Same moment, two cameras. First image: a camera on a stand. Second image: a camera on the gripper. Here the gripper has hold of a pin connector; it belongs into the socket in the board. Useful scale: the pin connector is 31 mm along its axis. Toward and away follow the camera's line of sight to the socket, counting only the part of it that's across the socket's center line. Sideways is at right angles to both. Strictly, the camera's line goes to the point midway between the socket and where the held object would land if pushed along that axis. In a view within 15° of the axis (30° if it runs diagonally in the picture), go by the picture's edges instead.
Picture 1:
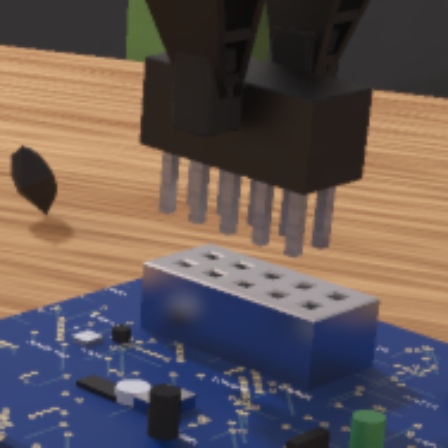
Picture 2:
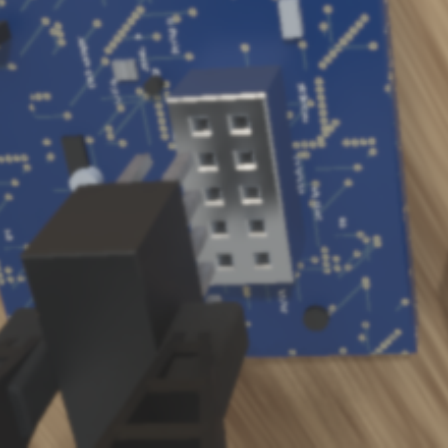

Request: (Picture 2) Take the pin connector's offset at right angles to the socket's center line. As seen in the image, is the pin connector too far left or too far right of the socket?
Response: Too far left
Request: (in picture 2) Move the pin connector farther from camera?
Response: No
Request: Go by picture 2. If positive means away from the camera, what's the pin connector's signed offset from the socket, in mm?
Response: +3.4 mm
